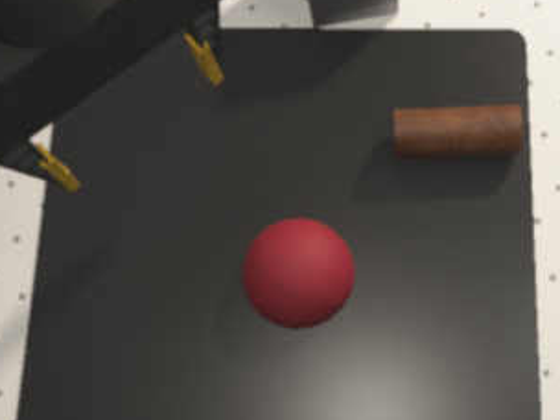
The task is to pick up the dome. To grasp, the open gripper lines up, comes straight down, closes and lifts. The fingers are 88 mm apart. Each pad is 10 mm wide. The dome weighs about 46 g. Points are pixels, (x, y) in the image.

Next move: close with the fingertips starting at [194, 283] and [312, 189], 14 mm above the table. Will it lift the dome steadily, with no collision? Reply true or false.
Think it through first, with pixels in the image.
Way in: clear.
The fingers overlap it by 6 mm from their tips.
They only catch its edge, so the first finger pushes it aside.
Answer: false
